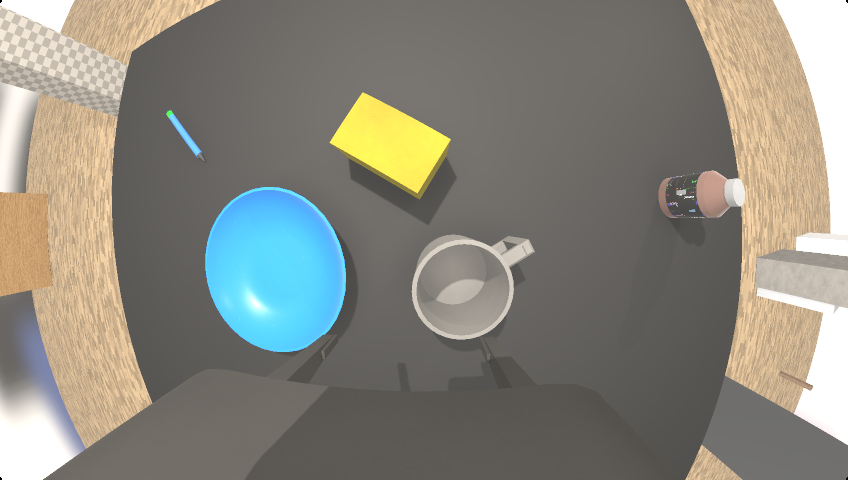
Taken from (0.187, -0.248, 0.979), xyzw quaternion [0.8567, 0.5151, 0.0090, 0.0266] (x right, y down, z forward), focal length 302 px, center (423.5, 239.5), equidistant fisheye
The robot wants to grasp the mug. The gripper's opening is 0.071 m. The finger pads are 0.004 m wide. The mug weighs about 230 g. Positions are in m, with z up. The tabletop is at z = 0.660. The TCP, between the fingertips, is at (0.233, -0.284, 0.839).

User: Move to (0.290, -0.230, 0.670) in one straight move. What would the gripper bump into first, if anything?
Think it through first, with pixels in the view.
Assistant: Path of the gripper's tip: (407, 341) to (487, 301)
Height above the table: 0.179 m to 0.010 m
After 0.091 m, a finger hits the mug at (507, 311).
Answer: The mug

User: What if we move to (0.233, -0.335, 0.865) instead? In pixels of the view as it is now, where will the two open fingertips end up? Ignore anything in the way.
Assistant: (245, 390) and (382, 409)

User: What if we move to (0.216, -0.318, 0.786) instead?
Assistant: (308, 309) and (408, 312)
